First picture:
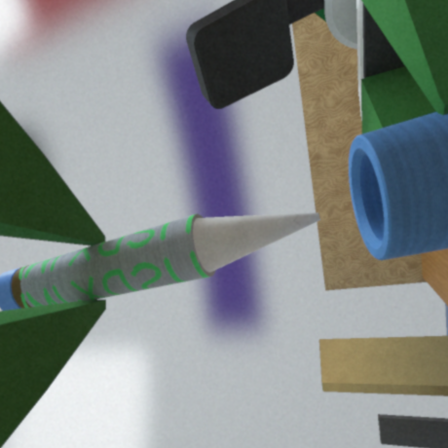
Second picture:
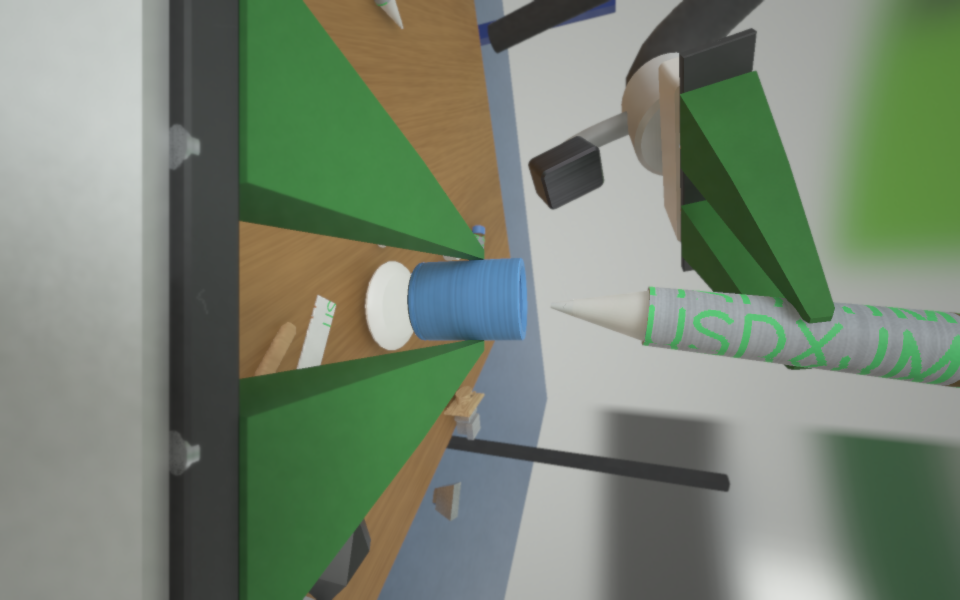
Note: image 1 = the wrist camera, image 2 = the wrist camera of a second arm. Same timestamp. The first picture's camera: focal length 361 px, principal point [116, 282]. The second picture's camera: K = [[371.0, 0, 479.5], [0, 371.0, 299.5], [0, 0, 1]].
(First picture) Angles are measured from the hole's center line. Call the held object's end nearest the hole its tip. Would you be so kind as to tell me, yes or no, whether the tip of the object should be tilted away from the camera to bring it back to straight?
Yes
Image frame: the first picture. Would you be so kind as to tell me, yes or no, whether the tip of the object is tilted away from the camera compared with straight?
No
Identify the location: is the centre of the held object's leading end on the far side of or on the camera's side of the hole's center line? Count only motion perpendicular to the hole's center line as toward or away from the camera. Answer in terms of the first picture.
Far side
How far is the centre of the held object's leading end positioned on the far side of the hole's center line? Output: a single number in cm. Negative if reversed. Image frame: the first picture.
0.2
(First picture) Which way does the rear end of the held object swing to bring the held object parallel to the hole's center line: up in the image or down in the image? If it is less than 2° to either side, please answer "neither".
neither
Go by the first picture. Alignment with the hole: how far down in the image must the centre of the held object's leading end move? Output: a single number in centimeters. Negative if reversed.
-0.1
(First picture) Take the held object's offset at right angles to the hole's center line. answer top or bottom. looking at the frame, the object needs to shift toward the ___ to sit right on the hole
top
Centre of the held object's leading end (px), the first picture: [319, 216]
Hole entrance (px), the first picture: [366, 199]
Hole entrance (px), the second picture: [523, 299]
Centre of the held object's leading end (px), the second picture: [551, 305]
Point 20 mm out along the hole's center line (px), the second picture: [581, 297]
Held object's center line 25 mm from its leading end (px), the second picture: [628, 314]
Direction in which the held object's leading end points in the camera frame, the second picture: [-0.94, -0.11, 0.33]
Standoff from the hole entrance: 1.0 cm
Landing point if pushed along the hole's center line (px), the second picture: [523, 306]
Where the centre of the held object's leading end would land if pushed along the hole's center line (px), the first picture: [364, 205]
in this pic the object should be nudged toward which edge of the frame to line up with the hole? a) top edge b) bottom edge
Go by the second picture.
a
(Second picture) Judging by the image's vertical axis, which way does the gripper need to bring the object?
Up
